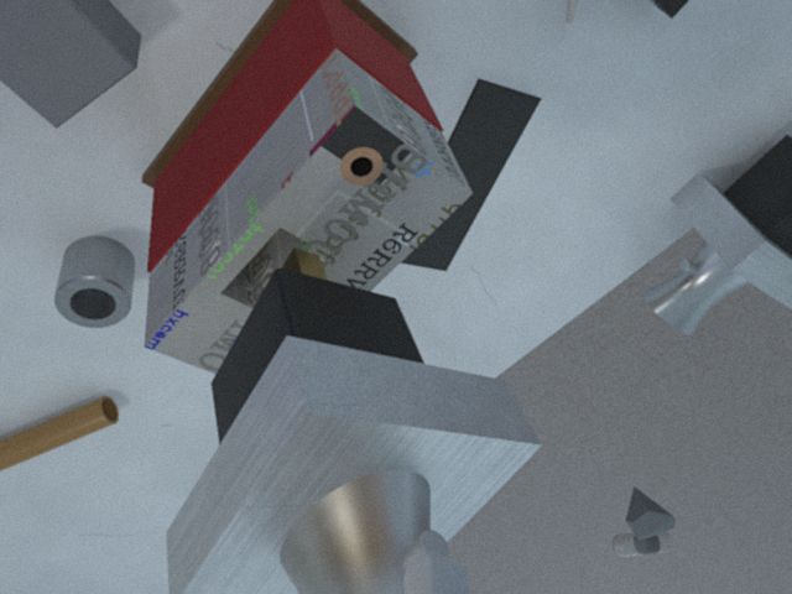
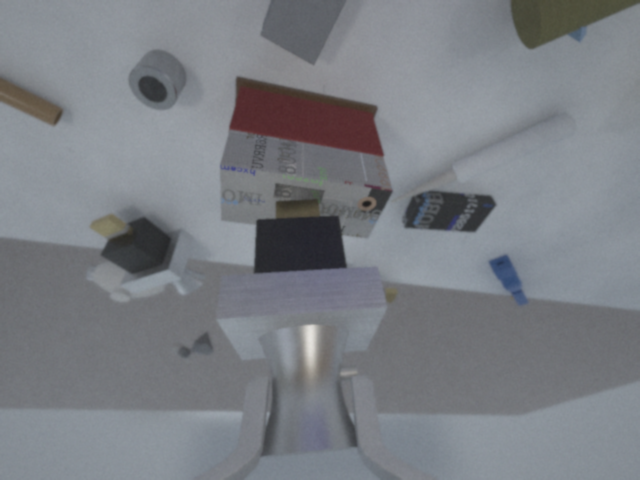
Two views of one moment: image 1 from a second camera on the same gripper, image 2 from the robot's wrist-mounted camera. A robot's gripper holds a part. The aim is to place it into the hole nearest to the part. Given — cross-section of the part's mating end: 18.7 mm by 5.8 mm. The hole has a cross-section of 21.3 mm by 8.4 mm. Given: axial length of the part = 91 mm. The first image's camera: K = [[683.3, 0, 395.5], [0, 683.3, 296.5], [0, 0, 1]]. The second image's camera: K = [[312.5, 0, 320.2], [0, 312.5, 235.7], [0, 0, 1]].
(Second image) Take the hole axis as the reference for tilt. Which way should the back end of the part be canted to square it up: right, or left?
It should be canted left.
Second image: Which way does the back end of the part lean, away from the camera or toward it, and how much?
Away from the camera, 4 degrees.
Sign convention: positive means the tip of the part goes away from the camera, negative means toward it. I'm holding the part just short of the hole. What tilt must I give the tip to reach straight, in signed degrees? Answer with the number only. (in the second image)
4
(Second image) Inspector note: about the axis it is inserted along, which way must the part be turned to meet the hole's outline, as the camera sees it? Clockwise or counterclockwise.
clockwise
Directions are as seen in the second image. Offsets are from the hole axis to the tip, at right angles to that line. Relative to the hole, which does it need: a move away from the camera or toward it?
toward
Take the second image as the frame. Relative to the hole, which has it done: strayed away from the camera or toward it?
away
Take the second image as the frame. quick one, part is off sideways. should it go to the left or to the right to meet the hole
to the right
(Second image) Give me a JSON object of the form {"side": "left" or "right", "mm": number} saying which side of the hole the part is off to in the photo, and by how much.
{"side": "left", "mm": 1}
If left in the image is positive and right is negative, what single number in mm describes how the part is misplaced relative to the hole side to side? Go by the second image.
+1 mm
